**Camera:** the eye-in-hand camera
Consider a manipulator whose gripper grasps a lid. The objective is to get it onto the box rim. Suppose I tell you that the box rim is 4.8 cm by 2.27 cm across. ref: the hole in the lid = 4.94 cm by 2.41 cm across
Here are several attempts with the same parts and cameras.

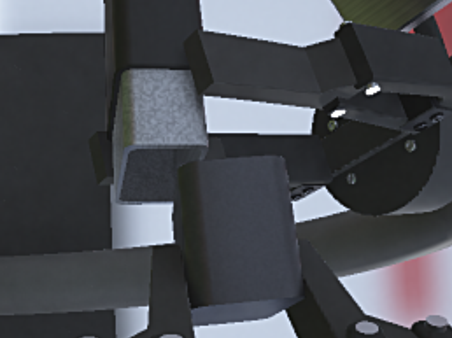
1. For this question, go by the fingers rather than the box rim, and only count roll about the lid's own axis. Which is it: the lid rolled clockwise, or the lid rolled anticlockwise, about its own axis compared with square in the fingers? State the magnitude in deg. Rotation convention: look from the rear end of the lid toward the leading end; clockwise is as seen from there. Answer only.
clockwise, 0.1 deg
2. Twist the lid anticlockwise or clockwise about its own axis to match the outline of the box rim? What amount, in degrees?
clockwise, 6.7 deg
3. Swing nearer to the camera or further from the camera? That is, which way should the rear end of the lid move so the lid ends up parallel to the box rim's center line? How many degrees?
nearer, 2.3 deg
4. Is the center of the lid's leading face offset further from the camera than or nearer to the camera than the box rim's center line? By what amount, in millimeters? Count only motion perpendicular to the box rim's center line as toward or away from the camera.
nearer, 11.7 mm

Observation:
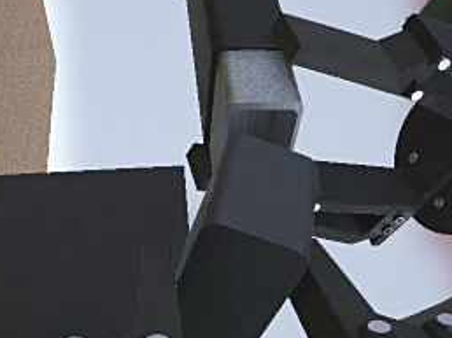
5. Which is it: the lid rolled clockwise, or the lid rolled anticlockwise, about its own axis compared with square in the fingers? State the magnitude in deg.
clockwise, 13.2 deg
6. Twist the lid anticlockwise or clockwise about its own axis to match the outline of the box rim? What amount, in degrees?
anticlockwise, 11.7 deg
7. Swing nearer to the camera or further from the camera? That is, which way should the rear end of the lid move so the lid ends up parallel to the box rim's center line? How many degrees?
further, 13.1 deg
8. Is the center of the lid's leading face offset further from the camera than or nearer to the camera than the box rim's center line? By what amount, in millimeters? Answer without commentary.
nearer, 1.6 mm

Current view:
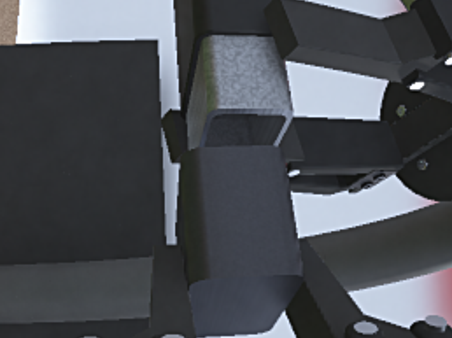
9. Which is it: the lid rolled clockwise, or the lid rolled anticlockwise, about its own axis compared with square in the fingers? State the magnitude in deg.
0.0 deg
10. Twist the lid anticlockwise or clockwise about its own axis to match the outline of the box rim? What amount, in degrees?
clockwise, 2.7 deg
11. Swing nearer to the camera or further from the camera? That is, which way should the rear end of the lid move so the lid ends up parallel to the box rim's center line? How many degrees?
further, 6.2 deg
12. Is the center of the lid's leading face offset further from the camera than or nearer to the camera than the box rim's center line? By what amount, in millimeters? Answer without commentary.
further, 0.2 mm

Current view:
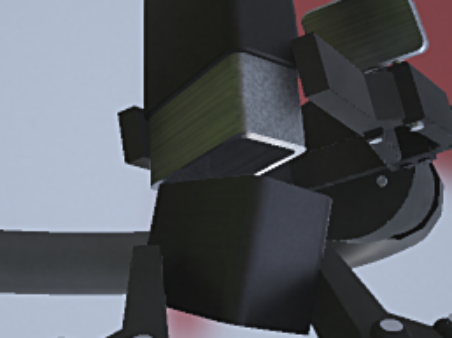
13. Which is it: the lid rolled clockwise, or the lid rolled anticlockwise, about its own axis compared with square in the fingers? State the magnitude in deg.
clockwise, 26.0 deg
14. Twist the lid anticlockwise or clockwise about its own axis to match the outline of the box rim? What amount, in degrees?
clockwise, 1.4 deg
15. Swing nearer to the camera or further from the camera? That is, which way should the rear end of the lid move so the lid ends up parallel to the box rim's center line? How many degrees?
nearer, 9.5 deg
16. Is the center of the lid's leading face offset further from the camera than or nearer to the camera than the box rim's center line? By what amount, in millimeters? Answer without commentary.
nearer, 5.2 mm

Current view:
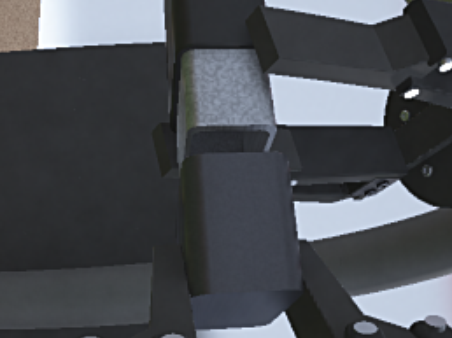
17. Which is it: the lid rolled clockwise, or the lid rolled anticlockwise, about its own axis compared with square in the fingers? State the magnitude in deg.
0.0 deg
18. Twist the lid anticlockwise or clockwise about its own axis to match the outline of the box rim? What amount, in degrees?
0.0 deg
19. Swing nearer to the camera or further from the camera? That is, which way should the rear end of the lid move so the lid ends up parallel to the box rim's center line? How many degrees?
0.0 deg
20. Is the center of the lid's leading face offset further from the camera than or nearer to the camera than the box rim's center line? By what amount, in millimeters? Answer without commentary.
0.0 mm

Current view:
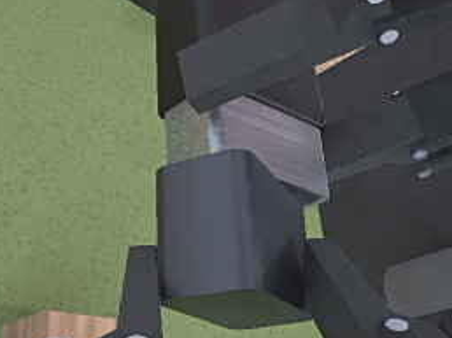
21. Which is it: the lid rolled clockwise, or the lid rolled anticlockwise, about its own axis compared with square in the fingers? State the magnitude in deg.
anticlockwise, 29.6 deg
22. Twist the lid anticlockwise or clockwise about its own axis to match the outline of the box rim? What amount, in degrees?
anticlockwise, 23.6 deg
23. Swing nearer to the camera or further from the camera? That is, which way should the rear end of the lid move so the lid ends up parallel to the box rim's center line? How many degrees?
further, 0.5 deg
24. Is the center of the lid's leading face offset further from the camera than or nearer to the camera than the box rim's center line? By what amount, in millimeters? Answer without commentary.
nearer, 6.7 mm

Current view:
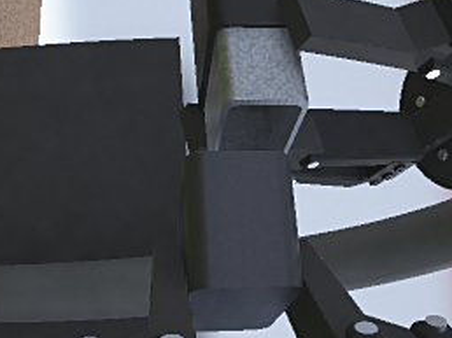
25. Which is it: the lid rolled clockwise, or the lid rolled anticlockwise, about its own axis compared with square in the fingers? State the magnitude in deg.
0.0 deg
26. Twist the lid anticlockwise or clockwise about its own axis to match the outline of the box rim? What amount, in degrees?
0.0 deg
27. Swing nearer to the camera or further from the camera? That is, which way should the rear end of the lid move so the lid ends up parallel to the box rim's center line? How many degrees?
further, 2.1 deg

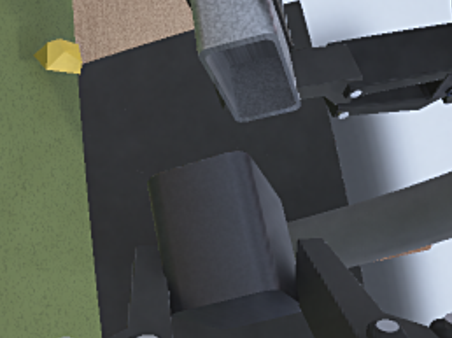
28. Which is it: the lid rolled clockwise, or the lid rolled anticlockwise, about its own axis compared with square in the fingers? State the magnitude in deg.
anticlockwise, 22.4 deg
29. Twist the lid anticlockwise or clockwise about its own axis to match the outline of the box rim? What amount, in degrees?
clockwise, 1.1 deg
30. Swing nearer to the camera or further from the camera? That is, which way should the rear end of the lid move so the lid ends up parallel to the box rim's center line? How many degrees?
nearer, 1.3 deg
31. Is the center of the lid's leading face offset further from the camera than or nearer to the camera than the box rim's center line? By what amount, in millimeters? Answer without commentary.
nearer, 4.1 mm
